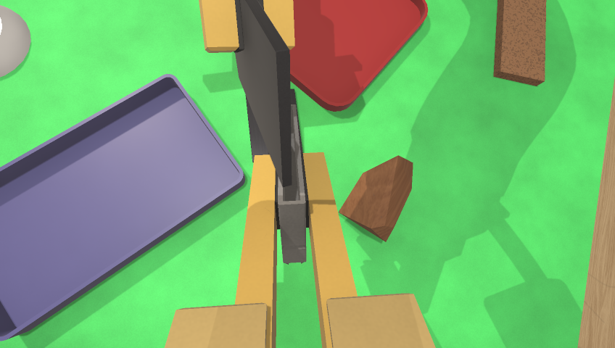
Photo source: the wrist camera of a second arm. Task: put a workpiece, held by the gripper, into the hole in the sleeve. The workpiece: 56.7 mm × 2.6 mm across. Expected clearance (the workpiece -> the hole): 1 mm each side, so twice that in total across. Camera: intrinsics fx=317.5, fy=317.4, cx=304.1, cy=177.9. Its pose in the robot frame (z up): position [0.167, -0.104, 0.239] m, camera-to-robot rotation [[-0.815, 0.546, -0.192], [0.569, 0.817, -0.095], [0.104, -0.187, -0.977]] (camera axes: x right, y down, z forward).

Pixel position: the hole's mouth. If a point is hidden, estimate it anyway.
(288, 143)
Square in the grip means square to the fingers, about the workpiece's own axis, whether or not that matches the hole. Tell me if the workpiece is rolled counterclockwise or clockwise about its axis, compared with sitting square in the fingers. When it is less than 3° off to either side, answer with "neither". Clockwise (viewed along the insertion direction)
neither
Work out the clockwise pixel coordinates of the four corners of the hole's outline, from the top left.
(281, 106), (292, 105), (300, 200), (282, 201)
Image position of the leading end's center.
(261, 123)
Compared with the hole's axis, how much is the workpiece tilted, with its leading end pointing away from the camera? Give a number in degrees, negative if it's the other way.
12
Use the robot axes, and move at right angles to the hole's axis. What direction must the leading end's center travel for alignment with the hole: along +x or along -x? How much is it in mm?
-x, 7.0 mm
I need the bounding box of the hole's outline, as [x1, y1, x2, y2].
[281, 105, 300, 201]
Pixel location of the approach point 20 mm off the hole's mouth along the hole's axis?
(285, 86)
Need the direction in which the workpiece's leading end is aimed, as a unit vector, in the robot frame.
[0.23, 0.45, -0.87]
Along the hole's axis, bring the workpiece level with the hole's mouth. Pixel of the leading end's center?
(263, 142)
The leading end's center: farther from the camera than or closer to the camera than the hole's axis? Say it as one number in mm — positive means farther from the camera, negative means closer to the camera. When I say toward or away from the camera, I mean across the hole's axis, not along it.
1.5
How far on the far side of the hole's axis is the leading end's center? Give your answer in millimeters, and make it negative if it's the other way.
1.5
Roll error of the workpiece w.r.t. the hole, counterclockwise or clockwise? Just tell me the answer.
Counterclockwise
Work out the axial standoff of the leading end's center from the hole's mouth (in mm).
7.6 mm
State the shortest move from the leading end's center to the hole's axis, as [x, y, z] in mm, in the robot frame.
[-7.0, 5.2, 1.3]
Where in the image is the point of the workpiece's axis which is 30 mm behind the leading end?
(251, 31)
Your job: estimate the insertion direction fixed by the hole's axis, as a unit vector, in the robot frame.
[0.30, 0.59, -0.75]
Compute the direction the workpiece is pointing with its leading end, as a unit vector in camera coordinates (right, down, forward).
[-0.02, 0.65, 0.76]
